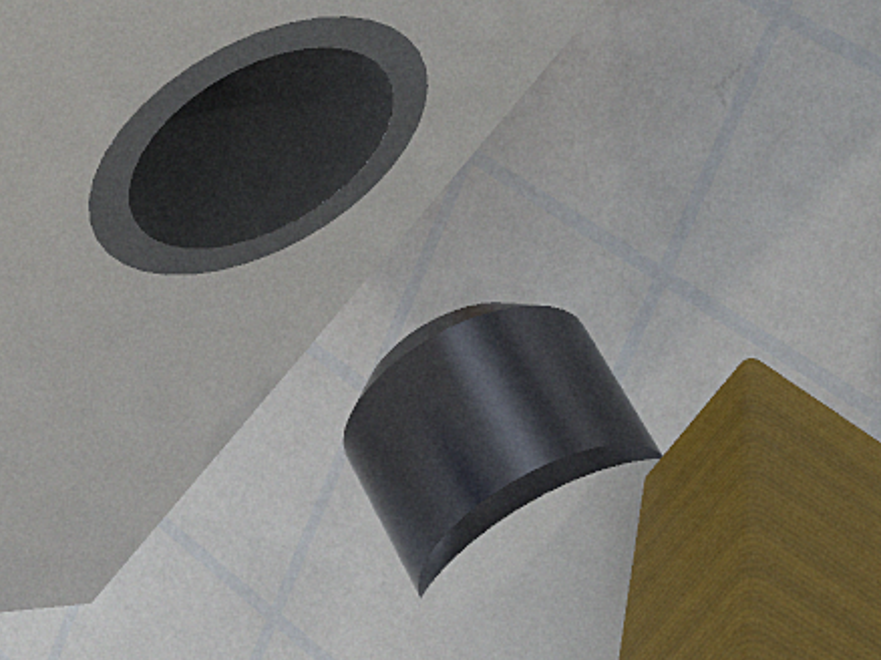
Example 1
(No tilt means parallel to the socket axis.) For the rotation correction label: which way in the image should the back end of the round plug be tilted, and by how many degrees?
Right, 3°
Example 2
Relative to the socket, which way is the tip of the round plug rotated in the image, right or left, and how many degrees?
Right, 3 degrees
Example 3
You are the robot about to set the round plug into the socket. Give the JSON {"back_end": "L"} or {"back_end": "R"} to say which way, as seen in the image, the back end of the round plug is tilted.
{"back_end": "L"}
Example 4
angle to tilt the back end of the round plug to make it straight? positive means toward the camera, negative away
-3°
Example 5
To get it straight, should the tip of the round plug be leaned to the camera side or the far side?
Lean it 3° to the camera side.
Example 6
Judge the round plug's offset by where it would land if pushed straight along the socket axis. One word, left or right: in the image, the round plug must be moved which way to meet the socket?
left
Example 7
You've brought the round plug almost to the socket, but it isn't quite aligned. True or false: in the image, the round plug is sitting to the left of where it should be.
False
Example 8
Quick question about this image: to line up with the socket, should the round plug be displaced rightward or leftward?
It should be displaced leftward.
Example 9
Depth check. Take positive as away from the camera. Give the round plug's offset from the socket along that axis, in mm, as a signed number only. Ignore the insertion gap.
+10
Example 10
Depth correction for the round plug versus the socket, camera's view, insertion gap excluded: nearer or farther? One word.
nearer
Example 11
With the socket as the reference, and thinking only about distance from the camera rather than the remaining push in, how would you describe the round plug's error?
Further from the camera than the target
